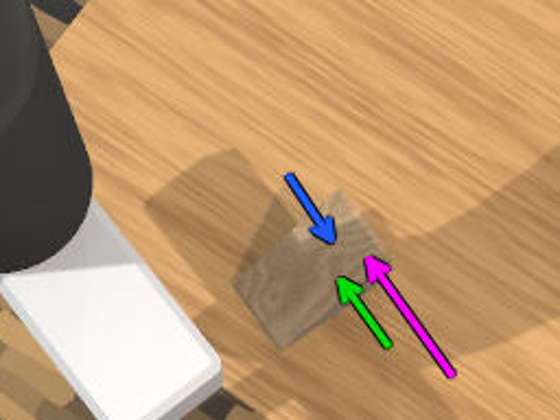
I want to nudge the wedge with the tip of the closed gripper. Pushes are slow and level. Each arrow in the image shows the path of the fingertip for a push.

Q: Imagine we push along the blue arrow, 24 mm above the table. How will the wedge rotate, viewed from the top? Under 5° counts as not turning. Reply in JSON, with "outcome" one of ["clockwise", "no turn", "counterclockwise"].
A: {"outcome": "clockwise"}
